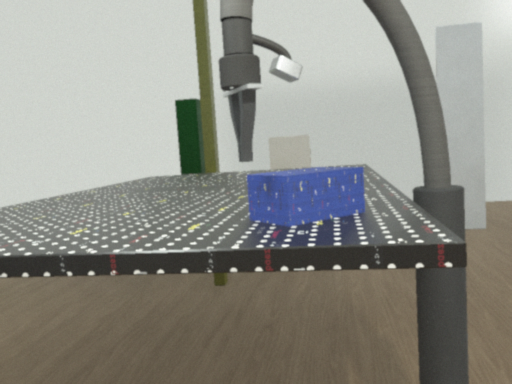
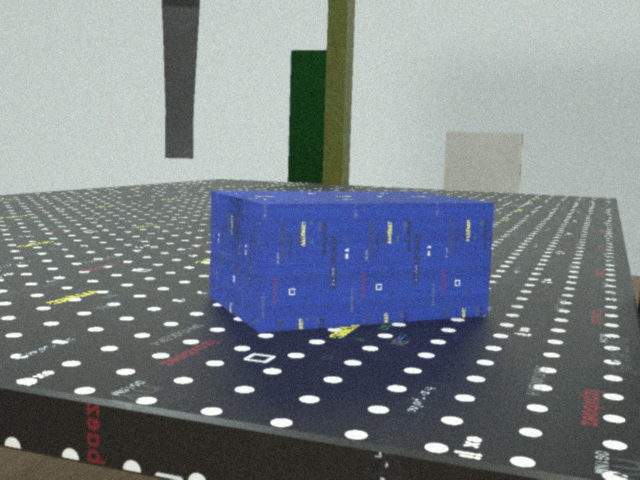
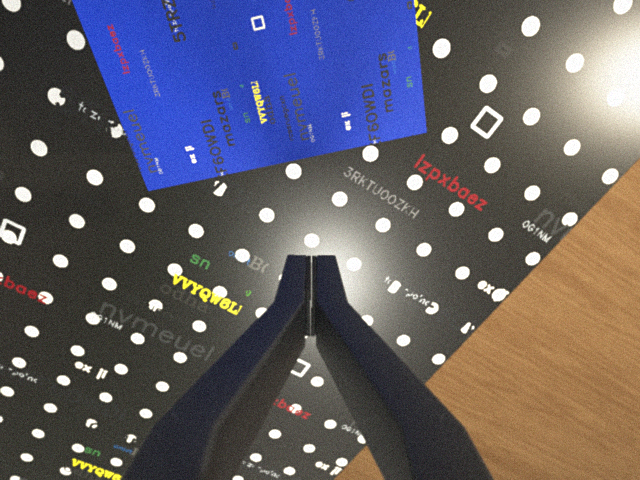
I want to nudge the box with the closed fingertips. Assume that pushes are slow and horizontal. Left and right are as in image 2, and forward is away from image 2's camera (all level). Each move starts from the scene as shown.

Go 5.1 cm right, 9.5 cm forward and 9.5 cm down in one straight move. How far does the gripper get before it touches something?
About 4.3 cm

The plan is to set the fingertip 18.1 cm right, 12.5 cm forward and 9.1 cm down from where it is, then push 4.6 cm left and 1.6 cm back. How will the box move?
It slides, and turns counterclockwise by about 5° (seen from above).

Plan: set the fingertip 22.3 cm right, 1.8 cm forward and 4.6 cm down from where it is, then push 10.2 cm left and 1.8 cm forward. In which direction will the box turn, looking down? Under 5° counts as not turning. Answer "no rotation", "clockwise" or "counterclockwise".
counterclockwise

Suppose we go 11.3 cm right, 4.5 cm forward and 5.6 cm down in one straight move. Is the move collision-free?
No.

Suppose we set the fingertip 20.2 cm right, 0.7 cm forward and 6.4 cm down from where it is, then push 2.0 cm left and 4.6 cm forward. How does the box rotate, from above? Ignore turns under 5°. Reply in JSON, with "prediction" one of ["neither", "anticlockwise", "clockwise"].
{"prediction": "anticlockwise"}
